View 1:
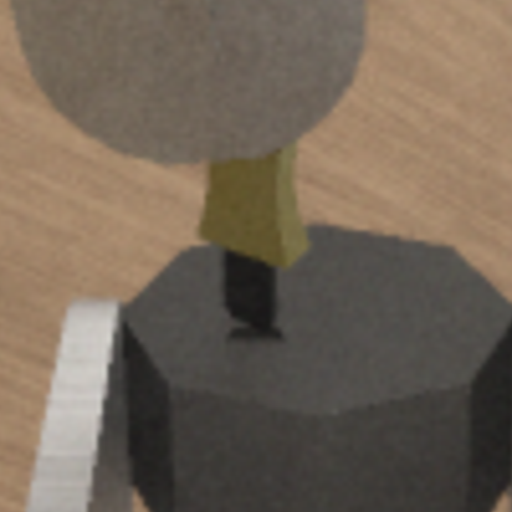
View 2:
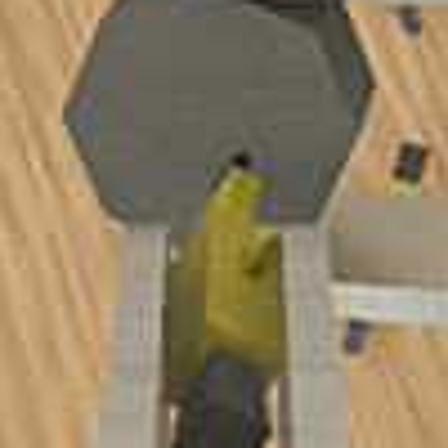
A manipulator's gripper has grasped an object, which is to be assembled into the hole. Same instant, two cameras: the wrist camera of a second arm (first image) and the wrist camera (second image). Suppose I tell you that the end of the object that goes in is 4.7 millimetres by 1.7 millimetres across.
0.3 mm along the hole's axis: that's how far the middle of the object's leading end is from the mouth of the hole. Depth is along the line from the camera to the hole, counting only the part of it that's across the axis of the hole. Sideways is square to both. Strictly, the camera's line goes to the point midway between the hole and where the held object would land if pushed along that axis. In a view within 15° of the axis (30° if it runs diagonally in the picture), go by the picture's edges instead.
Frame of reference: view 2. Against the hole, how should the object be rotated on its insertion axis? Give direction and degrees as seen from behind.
Anticlockwise 30°
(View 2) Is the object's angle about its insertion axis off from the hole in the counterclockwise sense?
No.
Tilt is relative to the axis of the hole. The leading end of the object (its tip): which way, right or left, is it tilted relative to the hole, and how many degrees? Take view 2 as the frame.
Left, 9°
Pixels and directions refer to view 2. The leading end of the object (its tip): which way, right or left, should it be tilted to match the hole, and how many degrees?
Right, 9°
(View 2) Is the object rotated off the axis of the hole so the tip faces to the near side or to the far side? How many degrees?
far side, 4 deg
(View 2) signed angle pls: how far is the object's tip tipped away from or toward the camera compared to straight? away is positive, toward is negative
+4°
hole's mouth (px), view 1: [255, 334]
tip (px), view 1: [254, 322]
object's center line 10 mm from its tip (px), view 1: [251, 222]
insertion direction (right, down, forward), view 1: [0.03, 0.90, 0.44]
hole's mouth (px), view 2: [240, 172]
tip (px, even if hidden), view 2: [228, 173]
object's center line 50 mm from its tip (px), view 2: [220, 414]
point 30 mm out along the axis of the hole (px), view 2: [182, 299]
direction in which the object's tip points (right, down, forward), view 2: [0.06, -0.36, 0.93]
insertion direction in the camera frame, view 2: [0.23, -0.36, 0.91]
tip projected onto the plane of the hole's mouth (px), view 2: [228, 172]
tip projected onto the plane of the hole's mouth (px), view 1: [254, 326]
